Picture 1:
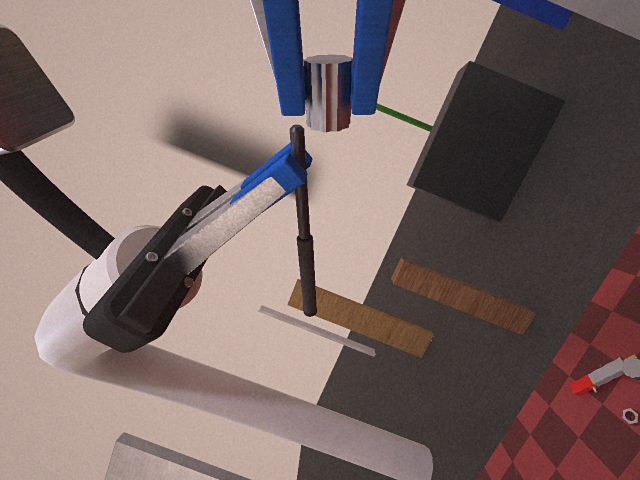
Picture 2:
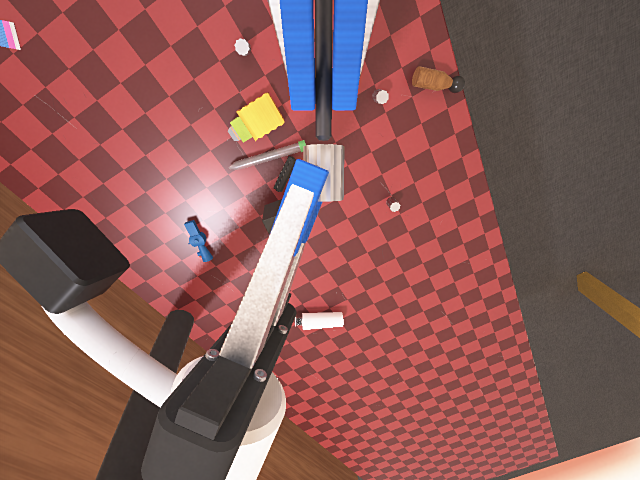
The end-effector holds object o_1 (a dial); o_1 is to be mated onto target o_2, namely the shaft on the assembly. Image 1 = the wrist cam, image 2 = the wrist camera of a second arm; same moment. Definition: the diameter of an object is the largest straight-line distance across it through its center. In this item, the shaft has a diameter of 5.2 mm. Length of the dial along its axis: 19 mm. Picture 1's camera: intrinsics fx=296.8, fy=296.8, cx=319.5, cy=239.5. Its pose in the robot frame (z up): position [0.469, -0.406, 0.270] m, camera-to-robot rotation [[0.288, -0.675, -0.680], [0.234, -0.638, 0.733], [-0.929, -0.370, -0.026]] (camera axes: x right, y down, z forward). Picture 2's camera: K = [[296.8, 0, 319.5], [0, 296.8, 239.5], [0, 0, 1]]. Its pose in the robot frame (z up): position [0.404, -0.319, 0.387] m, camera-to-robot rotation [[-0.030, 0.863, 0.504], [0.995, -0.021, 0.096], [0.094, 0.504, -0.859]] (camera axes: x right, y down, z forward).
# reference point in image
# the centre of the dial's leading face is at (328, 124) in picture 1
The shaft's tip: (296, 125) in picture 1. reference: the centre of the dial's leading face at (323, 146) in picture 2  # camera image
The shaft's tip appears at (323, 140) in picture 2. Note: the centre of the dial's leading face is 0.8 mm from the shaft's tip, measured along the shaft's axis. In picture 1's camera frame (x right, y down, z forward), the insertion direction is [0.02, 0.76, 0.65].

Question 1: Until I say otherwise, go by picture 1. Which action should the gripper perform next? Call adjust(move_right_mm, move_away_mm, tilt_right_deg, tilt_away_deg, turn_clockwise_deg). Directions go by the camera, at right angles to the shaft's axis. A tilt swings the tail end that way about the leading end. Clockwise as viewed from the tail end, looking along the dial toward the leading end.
adjust(-10.9, 1.6, 0, 0, 0)
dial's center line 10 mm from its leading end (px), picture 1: (328, 92)
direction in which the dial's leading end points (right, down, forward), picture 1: [0.02, 0.76, 0.65]
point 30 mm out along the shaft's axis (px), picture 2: (323, 231)
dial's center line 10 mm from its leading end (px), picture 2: (323, 174)
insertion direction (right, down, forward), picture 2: [0.00, -0.98, -0.20]
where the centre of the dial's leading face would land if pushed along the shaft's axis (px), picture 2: (323, 144)
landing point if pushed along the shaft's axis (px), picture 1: (328, 126)
